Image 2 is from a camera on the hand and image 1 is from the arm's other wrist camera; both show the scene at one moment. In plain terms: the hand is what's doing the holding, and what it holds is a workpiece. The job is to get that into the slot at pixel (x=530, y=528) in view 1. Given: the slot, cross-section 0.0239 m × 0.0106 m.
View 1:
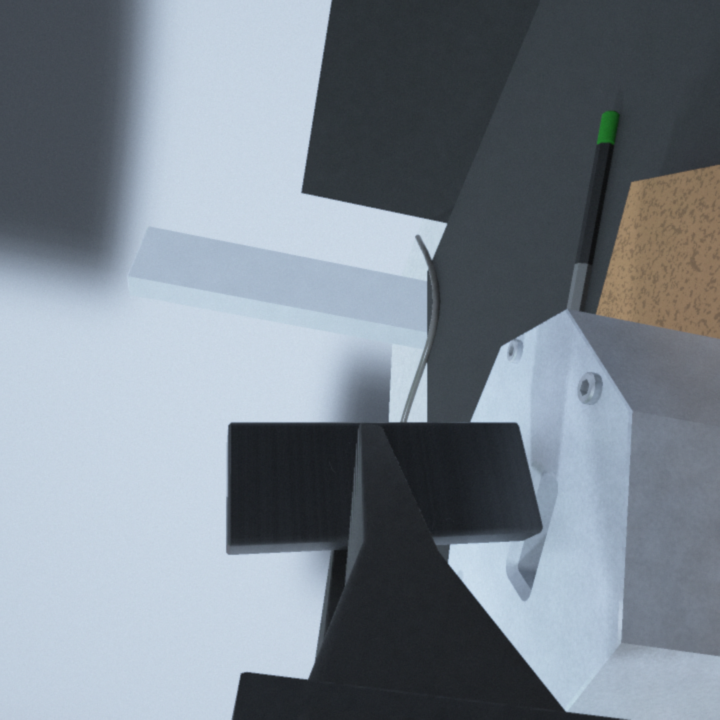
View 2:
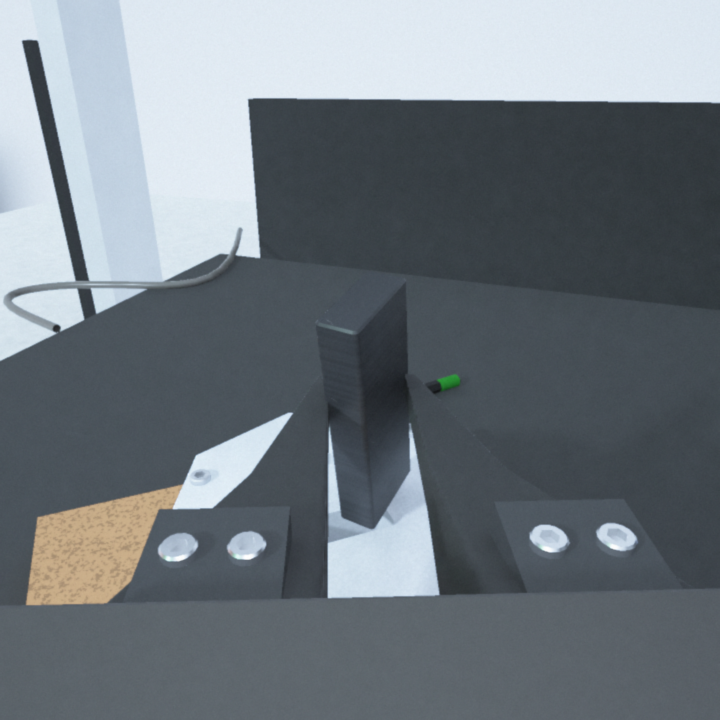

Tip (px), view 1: (520, 480)
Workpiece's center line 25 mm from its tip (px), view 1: (407, 483)
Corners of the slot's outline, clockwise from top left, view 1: (534, 466), (554, 486), (525, 594), (508, 567)
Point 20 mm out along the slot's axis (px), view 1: (438, 514)
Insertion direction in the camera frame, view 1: [0.98, 0.18, 0.10]
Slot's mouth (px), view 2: (346, 517)
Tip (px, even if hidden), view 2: (376, 492)
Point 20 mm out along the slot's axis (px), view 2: (345, 454)
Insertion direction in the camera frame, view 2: [0.01, 0.89, 0.45]
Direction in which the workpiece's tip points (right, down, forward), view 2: [0.08, 0.80, 0.60]
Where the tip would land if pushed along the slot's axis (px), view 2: (376, 503)
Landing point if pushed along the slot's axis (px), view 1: (537, 483)
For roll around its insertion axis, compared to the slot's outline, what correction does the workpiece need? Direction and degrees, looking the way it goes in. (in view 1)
Clockwise 40°
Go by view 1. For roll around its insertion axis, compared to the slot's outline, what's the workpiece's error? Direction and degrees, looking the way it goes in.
Counterclockwise 40°
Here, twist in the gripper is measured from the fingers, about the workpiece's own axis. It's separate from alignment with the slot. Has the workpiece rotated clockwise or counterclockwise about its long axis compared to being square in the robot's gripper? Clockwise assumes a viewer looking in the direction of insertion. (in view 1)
Clockwise
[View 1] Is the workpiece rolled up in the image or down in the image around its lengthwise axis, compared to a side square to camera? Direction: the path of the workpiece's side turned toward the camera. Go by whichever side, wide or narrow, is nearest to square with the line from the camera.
Up
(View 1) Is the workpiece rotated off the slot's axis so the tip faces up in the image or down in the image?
Up
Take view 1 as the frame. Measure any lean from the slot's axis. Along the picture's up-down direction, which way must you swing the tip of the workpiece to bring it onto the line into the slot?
Downward
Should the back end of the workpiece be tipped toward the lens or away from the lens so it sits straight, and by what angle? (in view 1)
Away from the lens, 5°
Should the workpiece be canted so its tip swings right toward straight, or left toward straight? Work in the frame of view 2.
Left
